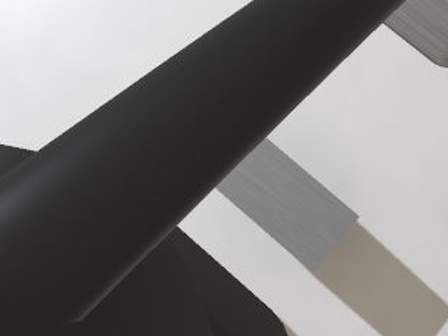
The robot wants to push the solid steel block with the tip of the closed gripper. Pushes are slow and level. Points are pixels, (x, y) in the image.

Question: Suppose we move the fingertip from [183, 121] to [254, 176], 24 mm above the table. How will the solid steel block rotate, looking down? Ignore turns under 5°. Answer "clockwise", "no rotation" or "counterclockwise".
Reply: no rotation
